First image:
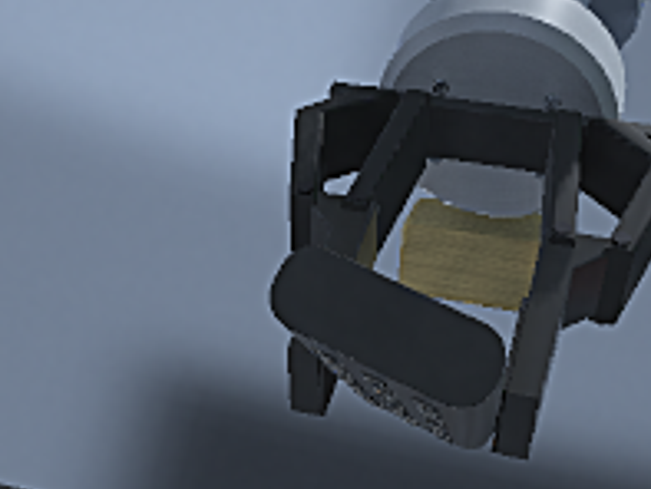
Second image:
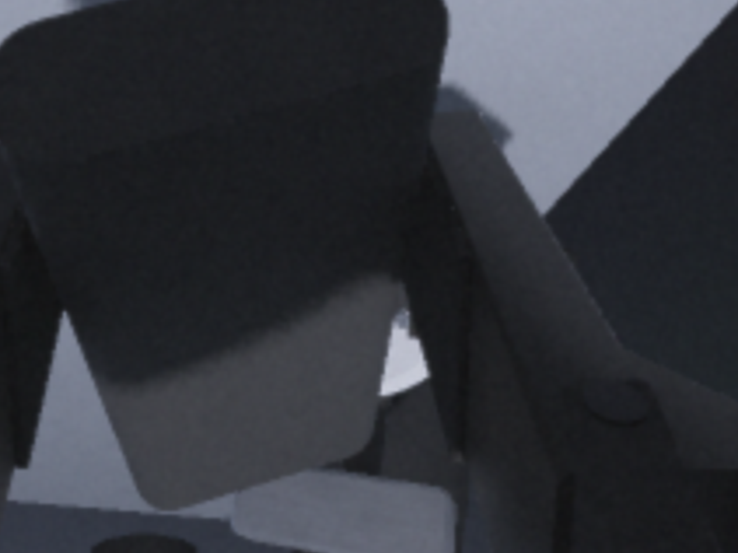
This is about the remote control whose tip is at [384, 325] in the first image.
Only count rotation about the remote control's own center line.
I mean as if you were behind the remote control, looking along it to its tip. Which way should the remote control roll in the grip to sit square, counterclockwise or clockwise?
clockwise
